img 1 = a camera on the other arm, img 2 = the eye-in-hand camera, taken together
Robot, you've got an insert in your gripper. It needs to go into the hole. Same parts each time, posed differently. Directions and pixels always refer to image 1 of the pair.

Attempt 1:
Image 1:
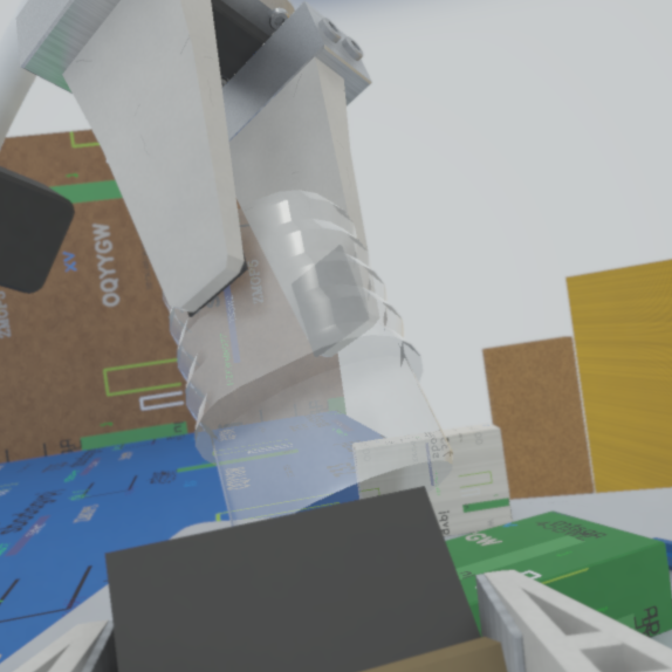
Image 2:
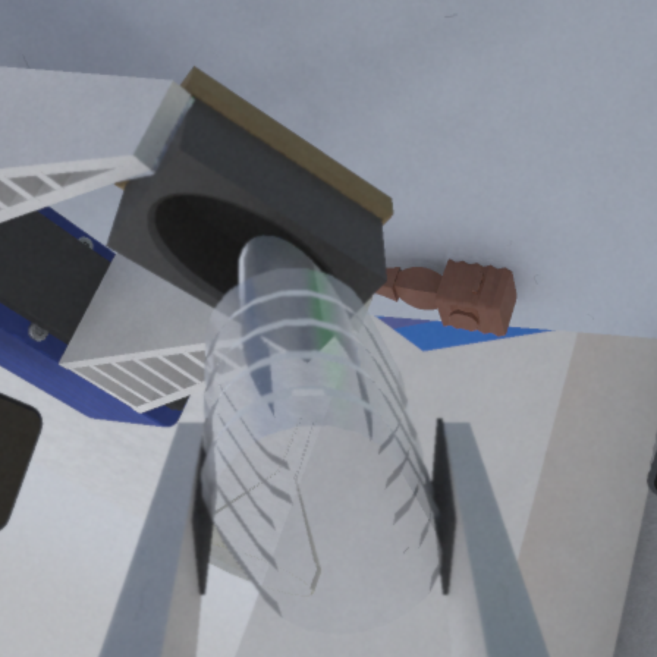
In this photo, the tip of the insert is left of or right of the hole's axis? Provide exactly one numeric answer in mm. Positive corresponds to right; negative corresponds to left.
11.7

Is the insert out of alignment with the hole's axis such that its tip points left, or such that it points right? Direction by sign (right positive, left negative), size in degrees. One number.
1.9

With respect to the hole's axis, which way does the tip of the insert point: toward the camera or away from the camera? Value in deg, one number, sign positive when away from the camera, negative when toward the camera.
-8.2
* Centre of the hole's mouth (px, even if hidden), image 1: (265, 546)

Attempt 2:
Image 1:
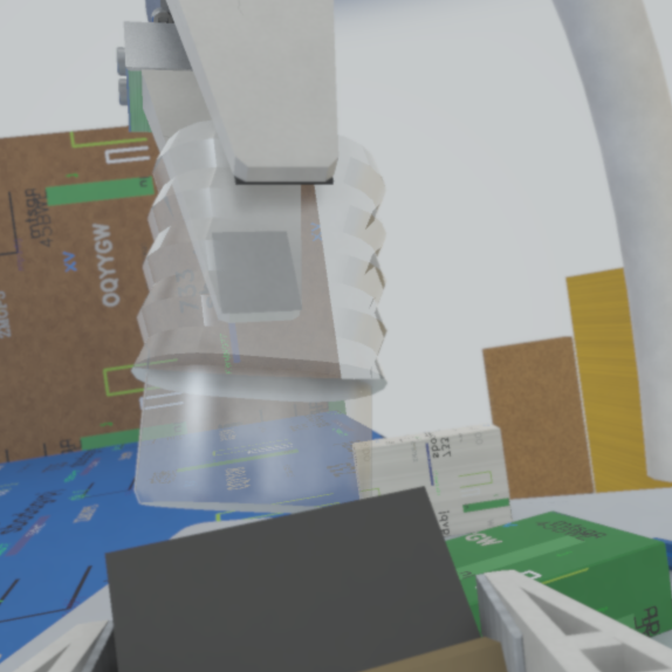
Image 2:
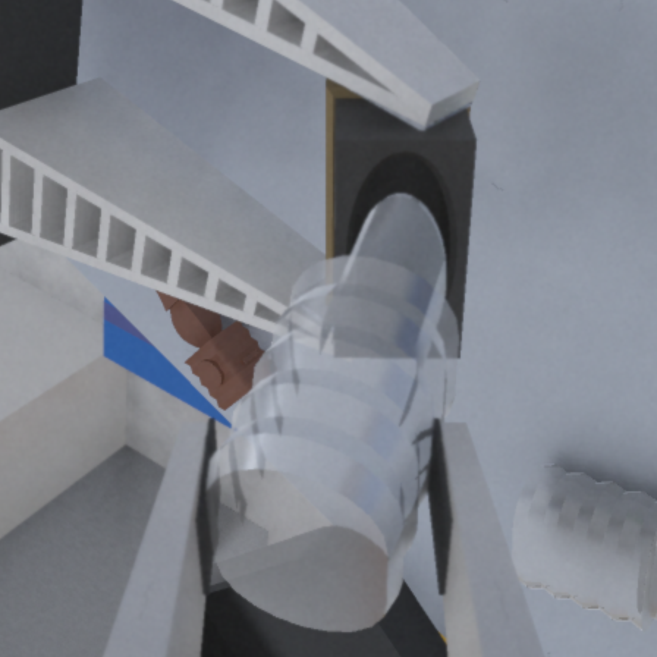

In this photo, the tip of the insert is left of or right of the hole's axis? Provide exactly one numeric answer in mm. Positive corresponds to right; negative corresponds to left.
-0.1

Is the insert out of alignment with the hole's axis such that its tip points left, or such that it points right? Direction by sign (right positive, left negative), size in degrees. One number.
-16.5

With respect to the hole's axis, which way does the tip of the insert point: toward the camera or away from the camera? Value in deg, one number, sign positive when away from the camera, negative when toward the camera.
14.6

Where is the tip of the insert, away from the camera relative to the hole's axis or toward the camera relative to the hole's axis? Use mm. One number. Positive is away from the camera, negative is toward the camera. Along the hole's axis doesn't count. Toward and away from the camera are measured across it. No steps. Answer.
-0.1
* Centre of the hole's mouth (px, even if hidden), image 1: (265, 546)

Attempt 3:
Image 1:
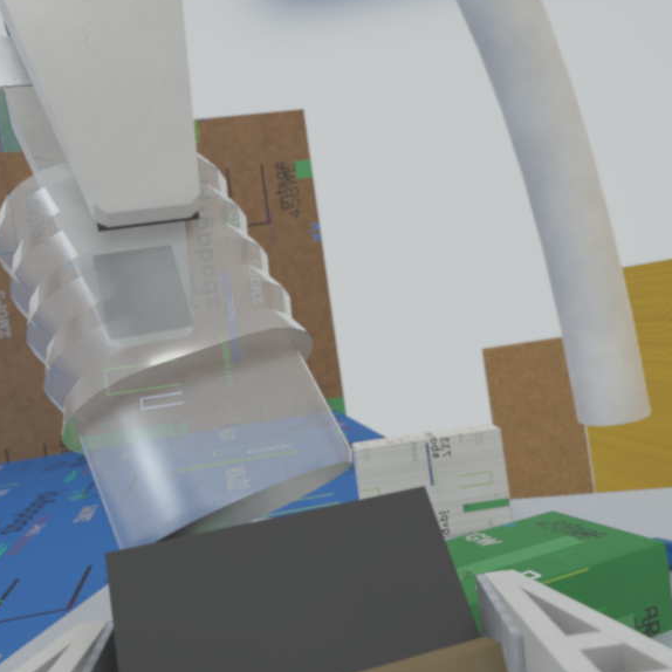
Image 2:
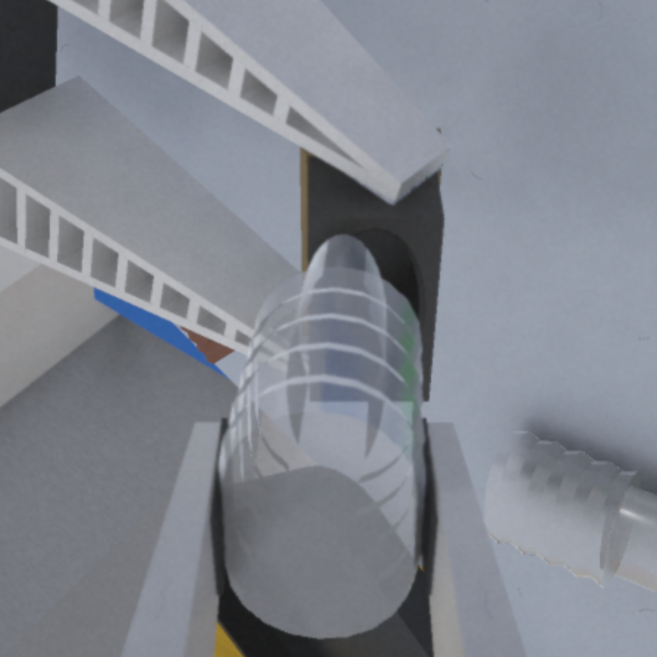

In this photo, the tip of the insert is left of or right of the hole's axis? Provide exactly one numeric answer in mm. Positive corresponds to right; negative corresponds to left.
-1.0

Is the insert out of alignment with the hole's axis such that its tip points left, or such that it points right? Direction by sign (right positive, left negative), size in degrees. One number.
11.1

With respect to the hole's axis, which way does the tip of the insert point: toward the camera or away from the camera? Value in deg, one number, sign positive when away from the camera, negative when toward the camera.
6.2

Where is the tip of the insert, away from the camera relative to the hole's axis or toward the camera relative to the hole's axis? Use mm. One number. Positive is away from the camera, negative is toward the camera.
-5.2
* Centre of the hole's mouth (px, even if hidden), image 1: (265, 546)

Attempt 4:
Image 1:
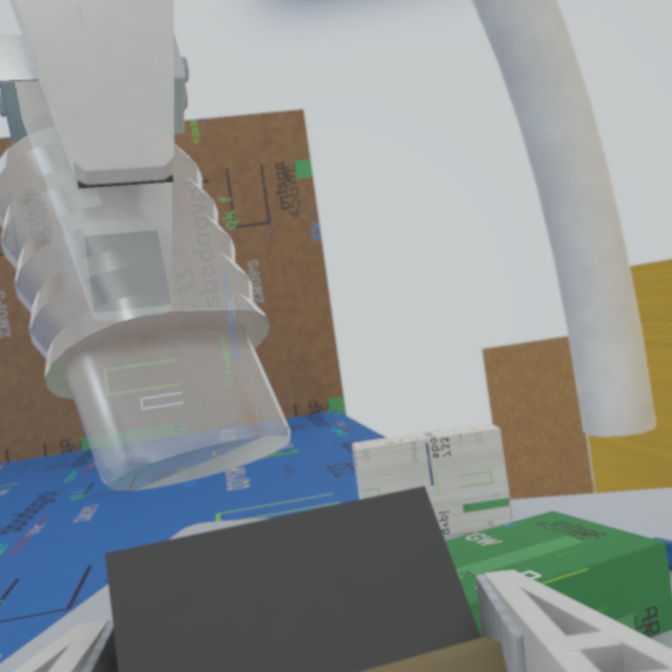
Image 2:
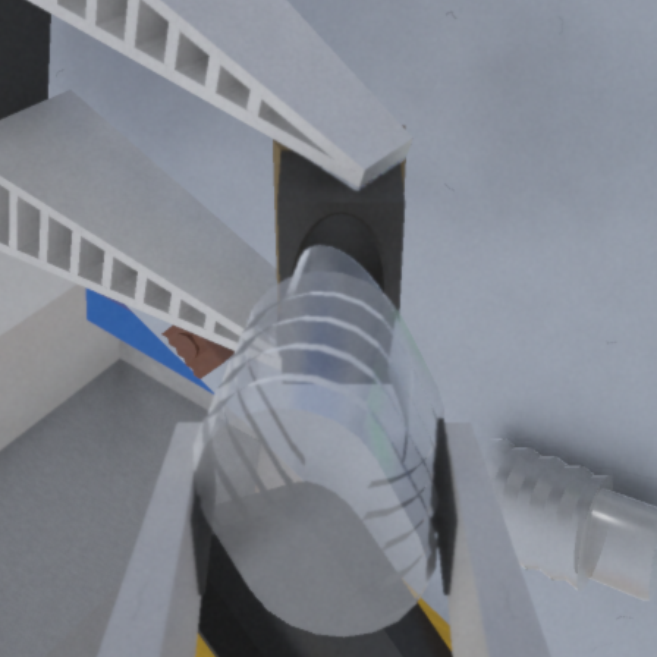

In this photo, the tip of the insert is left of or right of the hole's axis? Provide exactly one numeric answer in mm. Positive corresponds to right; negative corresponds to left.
-5.0

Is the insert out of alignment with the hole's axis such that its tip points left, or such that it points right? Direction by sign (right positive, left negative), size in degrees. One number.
9.1

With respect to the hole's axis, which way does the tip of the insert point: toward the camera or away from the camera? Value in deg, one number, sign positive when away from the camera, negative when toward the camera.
9.2

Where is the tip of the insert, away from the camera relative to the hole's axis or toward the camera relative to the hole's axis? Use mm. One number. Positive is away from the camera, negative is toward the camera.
1.8
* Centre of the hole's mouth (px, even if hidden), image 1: (265, 546)
